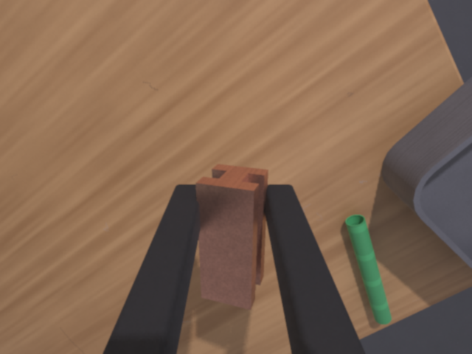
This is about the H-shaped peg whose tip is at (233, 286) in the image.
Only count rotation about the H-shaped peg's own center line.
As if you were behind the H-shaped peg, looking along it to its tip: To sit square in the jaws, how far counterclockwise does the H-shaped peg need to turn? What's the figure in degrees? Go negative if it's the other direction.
19
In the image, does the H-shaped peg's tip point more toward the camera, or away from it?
Away
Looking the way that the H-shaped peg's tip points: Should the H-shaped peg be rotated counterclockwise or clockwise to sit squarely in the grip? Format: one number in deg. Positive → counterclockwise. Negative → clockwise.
19
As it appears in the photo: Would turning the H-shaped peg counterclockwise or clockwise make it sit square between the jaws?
Counterclockwise
